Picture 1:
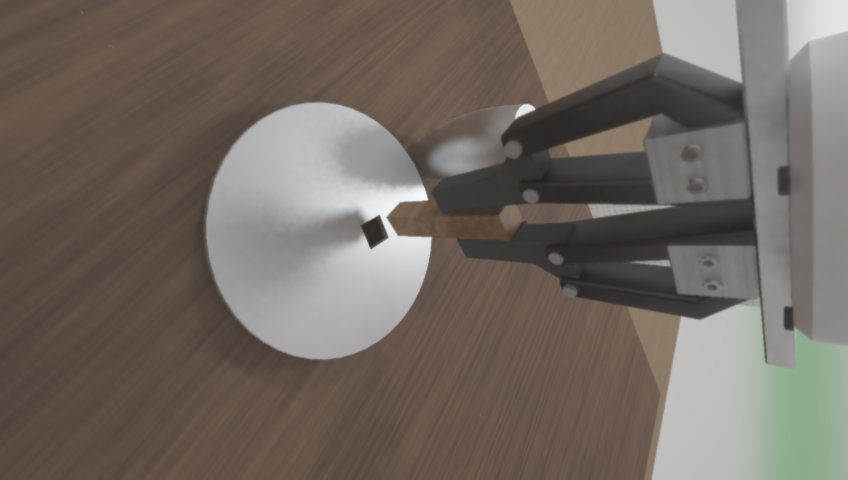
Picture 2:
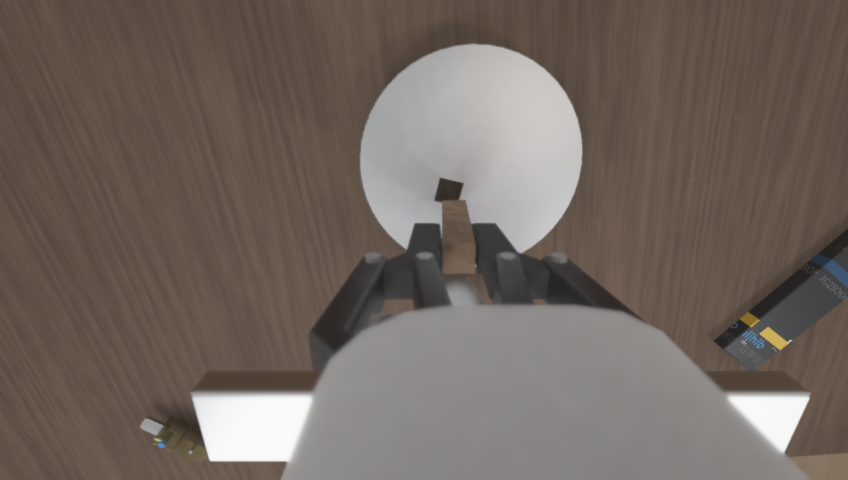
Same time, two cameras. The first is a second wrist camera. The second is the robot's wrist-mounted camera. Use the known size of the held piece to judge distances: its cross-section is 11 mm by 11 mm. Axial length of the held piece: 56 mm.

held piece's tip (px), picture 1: (398, 218)
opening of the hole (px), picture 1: (375, 231)
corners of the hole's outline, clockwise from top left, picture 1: (360, 225), (379, 214), (389, 237), (370, 249)
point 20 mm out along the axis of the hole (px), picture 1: (404, 231)
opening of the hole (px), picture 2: (448, 192)
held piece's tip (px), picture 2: (454, 211)
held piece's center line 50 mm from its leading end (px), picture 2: (457, 251)
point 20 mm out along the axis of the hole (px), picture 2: (451, 203)
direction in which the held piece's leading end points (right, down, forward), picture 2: [0.05, -0.35, 0.94]
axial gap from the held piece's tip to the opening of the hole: 12.2 mm
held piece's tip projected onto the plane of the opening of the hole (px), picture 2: (452, 204)
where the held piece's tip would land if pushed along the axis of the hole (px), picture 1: (381, 219)
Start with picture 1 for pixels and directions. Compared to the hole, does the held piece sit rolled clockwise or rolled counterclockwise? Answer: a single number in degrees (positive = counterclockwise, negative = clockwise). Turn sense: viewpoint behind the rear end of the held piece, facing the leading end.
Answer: +15
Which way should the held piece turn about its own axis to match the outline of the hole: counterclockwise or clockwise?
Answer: clockwise
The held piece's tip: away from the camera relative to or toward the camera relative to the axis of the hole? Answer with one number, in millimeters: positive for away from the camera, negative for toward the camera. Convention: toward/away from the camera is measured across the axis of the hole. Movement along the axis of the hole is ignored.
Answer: +3.9
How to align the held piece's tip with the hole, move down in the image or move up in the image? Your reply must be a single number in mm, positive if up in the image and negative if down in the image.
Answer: -5.3
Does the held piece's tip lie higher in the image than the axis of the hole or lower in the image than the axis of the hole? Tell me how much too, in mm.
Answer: higher, 5.3 mm
